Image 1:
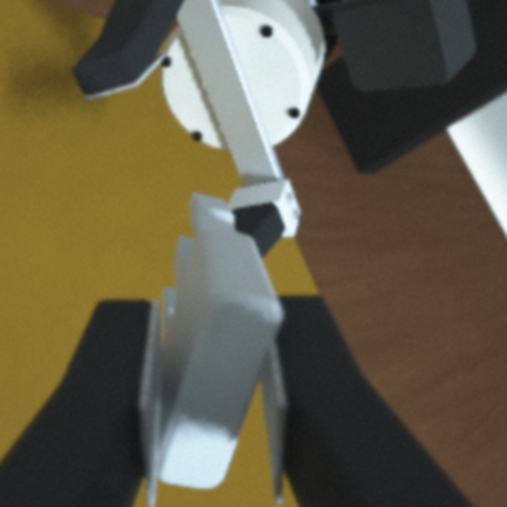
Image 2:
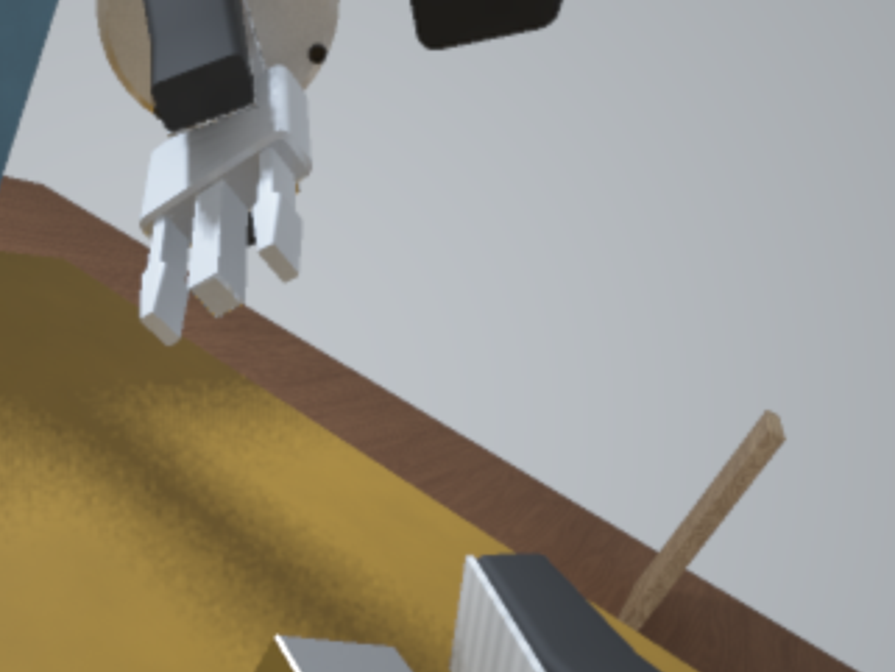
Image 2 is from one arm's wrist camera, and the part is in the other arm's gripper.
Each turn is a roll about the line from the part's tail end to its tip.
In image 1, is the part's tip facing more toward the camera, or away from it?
away
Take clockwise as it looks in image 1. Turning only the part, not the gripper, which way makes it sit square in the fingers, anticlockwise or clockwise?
anticlockwise
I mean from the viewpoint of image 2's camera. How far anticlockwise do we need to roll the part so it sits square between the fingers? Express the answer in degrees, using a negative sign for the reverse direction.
-18
